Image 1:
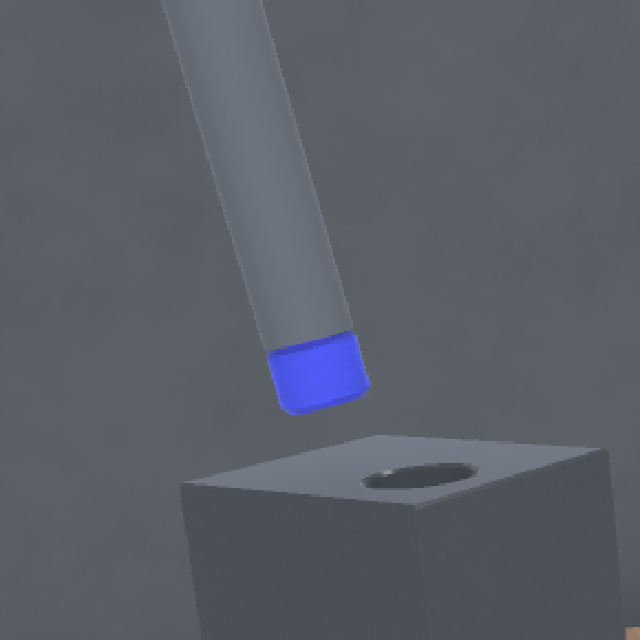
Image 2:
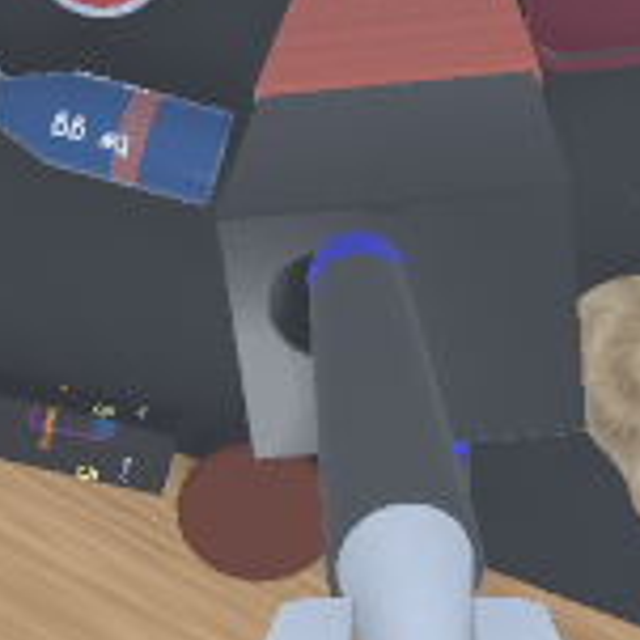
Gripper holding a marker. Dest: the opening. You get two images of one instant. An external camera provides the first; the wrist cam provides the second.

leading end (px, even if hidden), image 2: (355, 274)
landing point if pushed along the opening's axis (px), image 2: (359, 235)
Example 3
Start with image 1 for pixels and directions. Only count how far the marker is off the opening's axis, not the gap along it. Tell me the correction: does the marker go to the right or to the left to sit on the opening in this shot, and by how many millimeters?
To the right, 11.9 millimeters
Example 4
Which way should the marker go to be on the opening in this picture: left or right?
right
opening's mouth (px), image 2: (329, 306)
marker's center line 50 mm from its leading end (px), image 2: (387, 458)
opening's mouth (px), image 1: (420, 476)
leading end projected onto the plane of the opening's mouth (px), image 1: (338, 489)
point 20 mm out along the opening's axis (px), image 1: (405, 341)
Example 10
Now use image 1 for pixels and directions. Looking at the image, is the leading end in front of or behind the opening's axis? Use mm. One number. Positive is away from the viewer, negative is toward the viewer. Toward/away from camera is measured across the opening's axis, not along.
-2.9
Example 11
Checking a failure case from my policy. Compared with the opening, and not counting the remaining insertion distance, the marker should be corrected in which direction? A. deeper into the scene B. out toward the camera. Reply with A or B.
A
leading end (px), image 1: (327, 403)
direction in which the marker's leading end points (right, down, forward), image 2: [-0.11, -0.20, 0.97]
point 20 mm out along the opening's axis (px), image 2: (319, 378)
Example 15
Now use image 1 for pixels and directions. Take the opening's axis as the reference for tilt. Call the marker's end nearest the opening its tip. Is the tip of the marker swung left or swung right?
It's swung right.
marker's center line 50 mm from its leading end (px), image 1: (226, 50)
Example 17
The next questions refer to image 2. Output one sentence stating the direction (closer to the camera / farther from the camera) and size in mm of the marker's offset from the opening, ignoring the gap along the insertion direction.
The marker is 11.9 mm closer to the camera.
